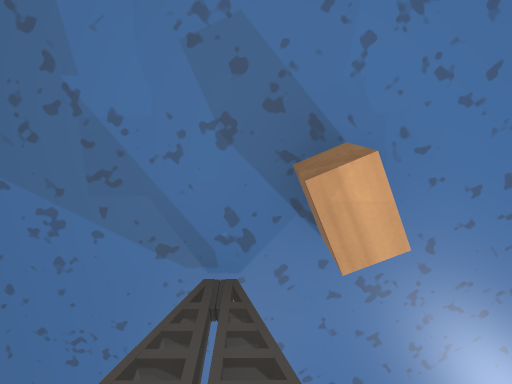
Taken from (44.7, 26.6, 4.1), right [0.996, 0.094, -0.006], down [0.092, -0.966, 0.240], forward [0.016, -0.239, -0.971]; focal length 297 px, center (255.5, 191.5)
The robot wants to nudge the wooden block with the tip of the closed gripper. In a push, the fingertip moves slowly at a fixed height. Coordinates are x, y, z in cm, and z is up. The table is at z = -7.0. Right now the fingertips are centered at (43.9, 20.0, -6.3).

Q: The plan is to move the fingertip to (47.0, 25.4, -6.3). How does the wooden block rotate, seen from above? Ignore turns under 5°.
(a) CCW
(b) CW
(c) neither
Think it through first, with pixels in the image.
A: The push goes from (220, 285) to (318, 159).
In the image, it goes mostly up.
The center of mass is at (344, 202). Projected to the push's height, it's at (338, 196).
The push's line passes left of the center of mass.
Pushing up, left of the center of mass, turns it clockwise.
Answer: b

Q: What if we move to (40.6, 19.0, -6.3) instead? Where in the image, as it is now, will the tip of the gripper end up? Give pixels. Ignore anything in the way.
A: (136, 302)

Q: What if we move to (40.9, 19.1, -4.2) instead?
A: (120, 340)
